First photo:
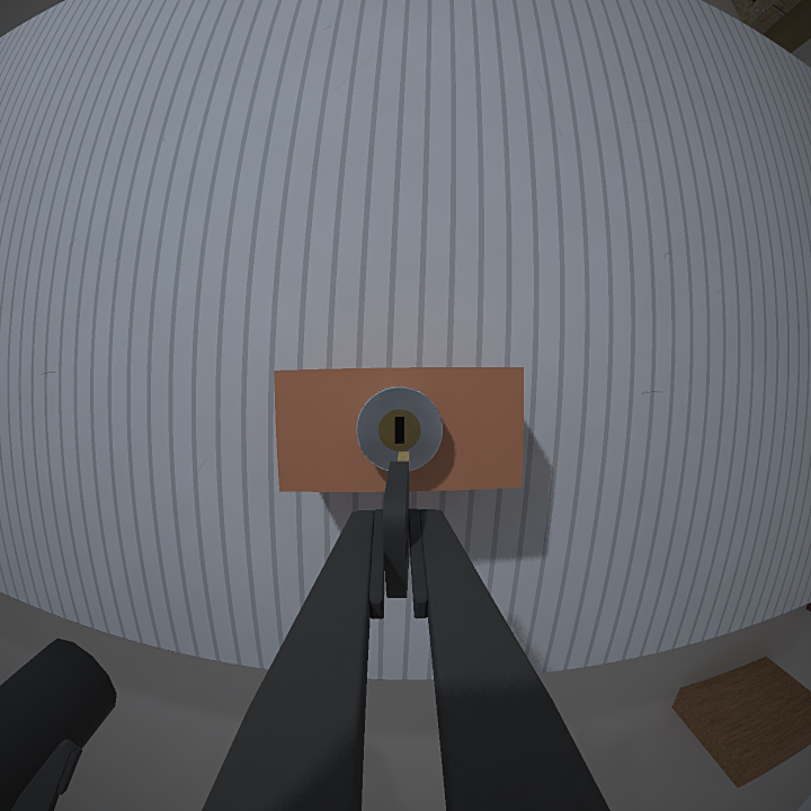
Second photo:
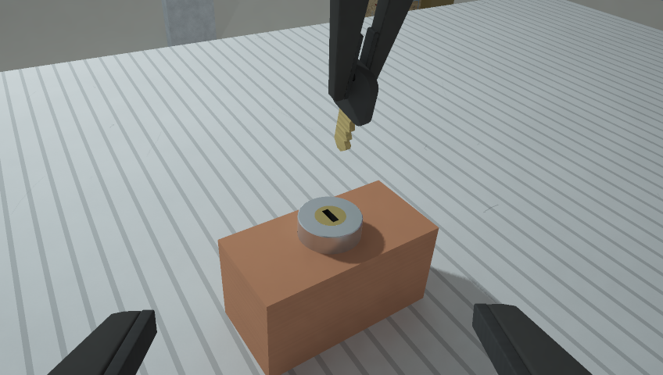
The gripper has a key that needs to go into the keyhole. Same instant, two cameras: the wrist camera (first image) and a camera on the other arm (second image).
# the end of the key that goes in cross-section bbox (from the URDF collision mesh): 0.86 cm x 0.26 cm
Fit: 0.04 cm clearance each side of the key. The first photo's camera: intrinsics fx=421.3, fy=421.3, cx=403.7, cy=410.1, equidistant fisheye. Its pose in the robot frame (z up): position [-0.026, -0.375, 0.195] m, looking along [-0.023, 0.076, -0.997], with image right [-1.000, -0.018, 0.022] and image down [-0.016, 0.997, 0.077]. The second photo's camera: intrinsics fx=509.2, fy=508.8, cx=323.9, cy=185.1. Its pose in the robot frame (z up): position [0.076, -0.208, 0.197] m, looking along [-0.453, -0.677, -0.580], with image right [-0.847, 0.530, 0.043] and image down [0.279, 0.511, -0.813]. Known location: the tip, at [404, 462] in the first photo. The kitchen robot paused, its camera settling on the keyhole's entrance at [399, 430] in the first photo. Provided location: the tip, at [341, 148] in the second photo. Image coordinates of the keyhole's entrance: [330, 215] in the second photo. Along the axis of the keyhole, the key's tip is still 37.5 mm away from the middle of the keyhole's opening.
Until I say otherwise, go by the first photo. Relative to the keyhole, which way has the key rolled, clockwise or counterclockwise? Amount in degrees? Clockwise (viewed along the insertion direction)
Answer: 0 degrees
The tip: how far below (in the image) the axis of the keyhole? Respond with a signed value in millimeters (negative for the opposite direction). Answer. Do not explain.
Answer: 3.6
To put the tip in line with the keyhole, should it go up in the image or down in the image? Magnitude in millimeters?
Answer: Up, 3.6 mm
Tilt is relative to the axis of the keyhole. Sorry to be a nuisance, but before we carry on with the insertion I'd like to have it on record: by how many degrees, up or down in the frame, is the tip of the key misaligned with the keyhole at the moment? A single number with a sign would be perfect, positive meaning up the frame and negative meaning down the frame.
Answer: +13°
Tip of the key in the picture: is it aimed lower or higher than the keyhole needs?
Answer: higher
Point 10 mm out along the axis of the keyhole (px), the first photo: [399, 434]
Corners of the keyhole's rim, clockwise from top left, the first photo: [394, 416], [404, 416], [404, 443], [394, 443]
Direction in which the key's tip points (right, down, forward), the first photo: [0.04, -0.31, 0.95]
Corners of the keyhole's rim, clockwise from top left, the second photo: [321, 211], [327, 209], [339, 219], [333, 222]
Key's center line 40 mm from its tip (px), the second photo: [357, 67]
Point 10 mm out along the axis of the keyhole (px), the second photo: [331, 198]
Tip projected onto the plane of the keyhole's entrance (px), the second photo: [336, 219]
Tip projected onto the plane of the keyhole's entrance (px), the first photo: [402, 440]
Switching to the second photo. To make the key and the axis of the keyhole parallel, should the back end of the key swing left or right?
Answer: Left
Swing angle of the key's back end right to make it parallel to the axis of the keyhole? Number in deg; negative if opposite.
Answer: -5
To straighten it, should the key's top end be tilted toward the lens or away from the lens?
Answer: Away from the lens, 13 degrees.
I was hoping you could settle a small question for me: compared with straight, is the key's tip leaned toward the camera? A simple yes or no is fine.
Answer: No
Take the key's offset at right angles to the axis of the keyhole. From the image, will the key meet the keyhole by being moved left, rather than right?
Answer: Yes
